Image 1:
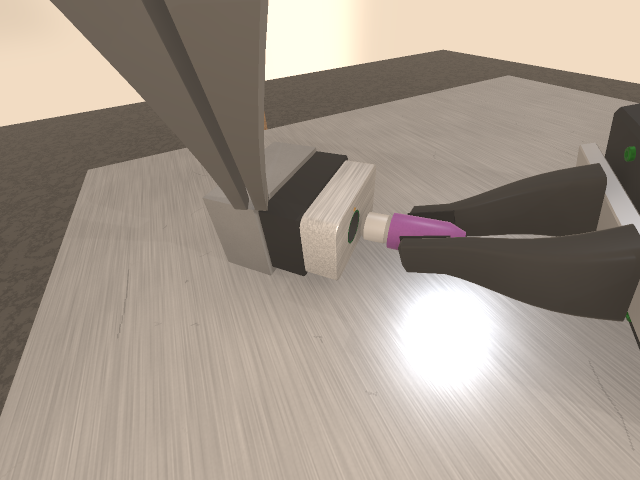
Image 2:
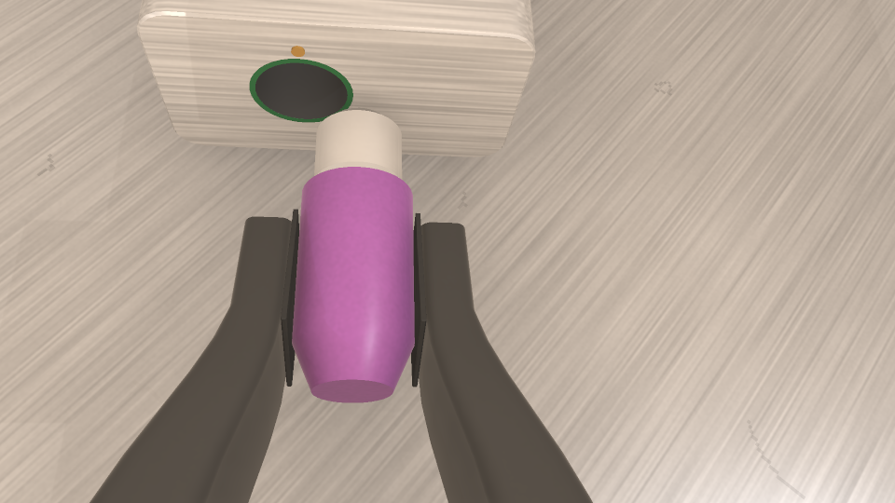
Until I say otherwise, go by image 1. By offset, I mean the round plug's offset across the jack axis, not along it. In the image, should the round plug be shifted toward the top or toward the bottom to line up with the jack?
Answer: Toward the bottom
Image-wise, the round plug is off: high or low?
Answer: High
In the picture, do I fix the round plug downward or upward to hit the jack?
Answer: Fix it downward in the picture.
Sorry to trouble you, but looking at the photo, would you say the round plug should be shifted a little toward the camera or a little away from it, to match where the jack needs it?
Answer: toward
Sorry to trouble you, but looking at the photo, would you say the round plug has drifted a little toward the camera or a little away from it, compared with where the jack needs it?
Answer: away
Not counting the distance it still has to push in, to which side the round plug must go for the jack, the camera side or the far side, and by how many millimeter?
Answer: To the camera side, 10.8 mm.
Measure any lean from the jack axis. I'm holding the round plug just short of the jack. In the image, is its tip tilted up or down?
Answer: Down
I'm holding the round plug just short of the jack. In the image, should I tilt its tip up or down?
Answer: Up
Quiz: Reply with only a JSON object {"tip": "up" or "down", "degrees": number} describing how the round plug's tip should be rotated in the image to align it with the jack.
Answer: {"tip": "up", "degrees": 2}
